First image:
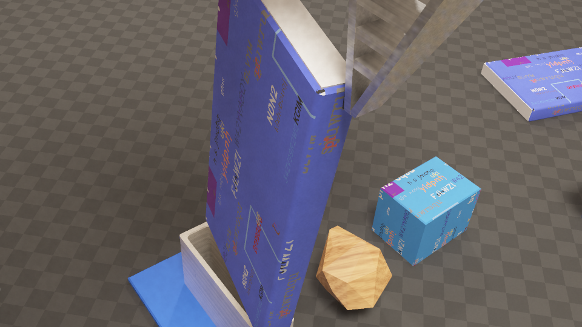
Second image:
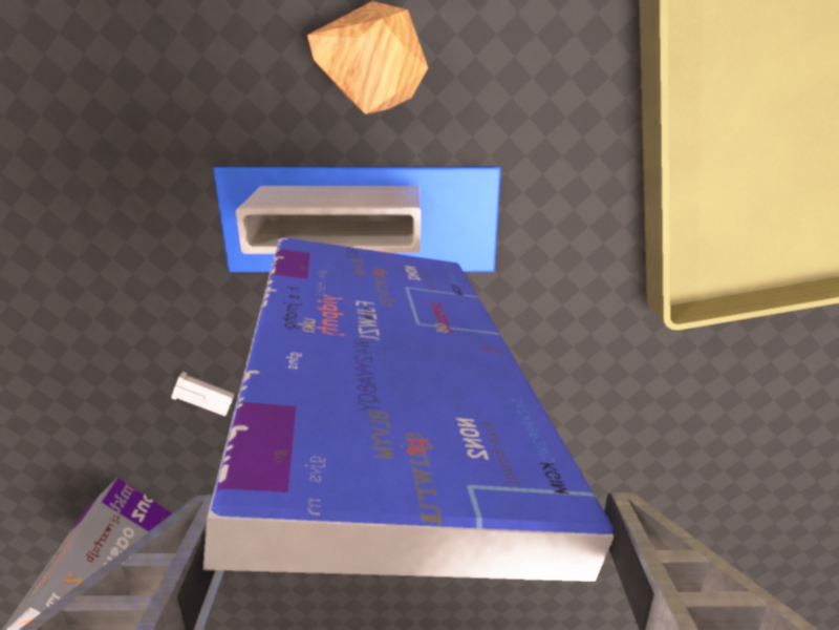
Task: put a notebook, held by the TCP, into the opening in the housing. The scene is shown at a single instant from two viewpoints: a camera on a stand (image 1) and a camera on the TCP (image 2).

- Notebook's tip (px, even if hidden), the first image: x=244, y=274
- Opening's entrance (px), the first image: x=233, y=274
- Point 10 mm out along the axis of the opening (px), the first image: x=233, y=259
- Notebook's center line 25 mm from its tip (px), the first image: x=250, y=236
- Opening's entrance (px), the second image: x=329, y=231
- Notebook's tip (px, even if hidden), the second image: x=369, y=264
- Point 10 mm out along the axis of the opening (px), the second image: x=325, y=240
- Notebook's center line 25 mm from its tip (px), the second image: x=375, y=294
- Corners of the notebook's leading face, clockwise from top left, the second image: x=280, y=238, x=458, y=264, x=452, y=289, x=277, y=265
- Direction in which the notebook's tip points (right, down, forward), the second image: [-0.14, -0.42, 0.90]
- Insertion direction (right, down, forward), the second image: [-0.01, -0.43, 0.90]
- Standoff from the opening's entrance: 21 mm
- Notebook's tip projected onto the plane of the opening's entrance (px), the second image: x=373, y=244
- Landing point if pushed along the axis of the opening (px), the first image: x=244, y=306
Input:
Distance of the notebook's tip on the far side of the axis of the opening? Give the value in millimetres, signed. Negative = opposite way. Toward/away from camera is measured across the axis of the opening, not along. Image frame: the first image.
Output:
-16
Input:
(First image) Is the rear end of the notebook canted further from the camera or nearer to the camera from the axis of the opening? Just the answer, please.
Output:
Nearer
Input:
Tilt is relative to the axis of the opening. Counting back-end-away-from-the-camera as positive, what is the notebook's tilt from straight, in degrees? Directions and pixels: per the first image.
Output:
-6 degrees
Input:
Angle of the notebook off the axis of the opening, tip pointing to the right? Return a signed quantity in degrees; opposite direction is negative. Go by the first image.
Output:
-4
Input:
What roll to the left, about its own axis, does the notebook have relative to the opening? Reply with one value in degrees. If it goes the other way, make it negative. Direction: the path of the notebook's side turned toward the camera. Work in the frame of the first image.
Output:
11
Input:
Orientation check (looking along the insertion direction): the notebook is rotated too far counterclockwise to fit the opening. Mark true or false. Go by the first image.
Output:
False
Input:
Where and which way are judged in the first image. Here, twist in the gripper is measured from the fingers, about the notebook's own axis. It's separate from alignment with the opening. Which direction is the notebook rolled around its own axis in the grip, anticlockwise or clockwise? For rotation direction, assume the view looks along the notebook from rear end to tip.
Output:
Clockwise
